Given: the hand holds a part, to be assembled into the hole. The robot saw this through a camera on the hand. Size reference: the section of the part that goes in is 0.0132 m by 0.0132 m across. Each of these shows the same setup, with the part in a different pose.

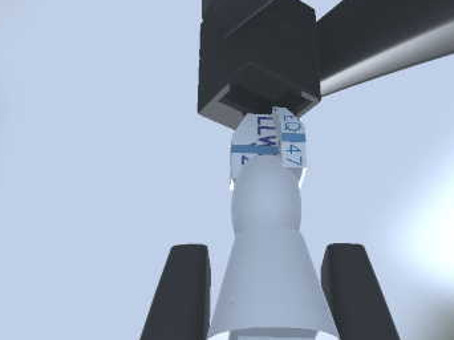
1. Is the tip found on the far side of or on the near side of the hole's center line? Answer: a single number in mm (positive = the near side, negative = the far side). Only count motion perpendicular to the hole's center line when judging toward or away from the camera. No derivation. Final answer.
-3
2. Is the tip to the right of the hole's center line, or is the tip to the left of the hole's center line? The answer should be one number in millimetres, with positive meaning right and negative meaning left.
+1
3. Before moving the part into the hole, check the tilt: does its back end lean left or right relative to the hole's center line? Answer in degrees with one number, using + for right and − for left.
0
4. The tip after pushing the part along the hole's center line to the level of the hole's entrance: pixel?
[264, 117]
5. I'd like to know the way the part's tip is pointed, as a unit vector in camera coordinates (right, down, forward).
[0.01, -0.93, 0.38]
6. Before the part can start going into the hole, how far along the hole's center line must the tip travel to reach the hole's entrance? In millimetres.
0 mm

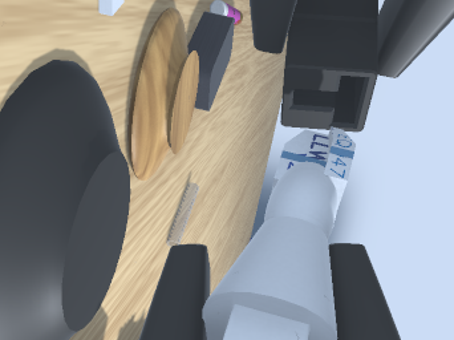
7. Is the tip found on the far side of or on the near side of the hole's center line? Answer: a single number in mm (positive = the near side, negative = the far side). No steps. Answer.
-4
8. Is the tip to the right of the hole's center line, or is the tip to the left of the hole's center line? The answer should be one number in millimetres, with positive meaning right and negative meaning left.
0
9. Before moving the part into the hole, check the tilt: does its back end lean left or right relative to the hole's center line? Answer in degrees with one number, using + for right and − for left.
-9
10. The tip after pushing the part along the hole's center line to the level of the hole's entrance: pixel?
[323, 113]
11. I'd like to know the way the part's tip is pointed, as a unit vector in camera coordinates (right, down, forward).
[0.27, -0.82, 0.51]
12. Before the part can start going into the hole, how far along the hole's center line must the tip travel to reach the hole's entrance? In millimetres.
6 mm

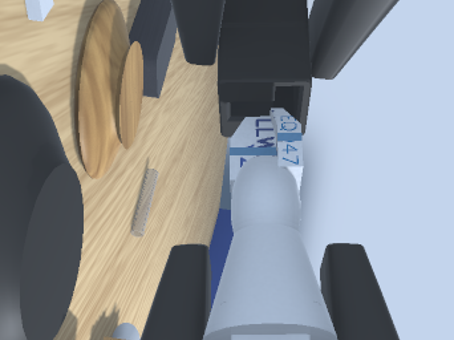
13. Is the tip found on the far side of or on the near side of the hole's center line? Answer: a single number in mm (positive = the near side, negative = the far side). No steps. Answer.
0
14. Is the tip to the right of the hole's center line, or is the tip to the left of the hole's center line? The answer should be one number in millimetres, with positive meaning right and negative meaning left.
0
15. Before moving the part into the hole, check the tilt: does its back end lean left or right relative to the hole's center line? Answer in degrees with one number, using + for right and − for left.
0
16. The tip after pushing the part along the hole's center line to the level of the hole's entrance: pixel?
[263, 111]
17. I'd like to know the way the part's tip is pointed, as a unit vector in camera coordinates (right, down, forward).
[0.00, -0.92, 0.40]
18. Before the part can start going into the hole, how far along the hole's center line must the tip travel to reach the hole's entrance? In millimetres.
2 mm

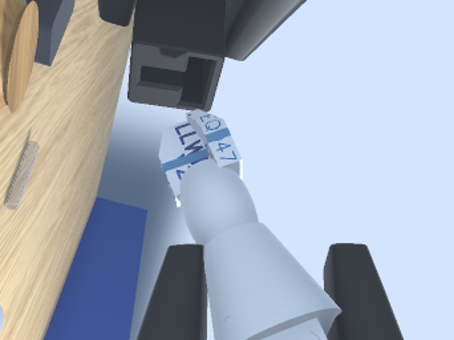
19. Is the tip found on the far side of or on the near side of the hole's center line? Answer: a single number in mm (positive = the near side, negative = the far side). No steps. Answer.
0
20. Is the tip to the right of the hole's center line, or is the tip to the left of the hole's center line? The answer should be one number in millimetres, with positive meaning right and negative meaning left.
+2
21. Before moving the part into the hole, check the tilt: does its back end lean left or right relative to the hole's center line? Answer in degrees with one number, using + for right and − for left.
+22
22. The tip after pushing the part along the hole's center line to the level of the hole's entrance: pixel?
[184, 82]
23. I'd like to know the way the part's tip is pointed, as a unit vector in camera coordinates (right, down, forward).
[-0.37, -0.86, 0.34]
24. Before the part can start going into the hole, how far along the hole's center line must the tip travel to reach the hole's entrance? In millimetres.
11 mm

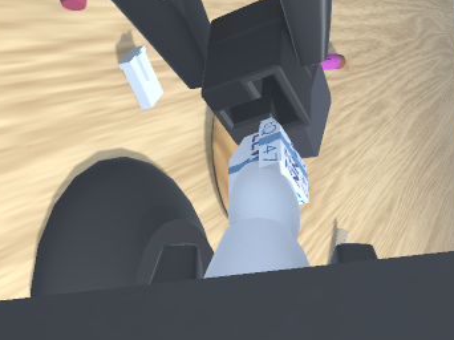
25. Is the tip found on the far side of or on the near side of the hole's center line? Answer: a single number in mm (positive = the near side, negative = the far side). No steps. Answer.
-1
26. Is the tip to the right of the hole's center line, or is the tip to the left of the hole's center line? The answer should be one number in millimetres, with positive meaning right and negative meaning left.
+2
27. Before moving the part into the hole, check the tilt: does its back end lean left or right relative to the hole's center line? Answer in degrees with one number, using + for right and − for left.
+3
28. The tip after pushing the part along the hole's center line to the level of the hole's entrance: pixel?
[264, 115]
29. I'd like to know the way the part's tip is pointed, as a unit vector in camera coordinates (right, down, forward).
[0.01, -0.84, 0.54]
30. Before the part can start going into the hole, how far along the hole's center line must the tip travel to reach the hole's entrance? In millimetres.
5 mm
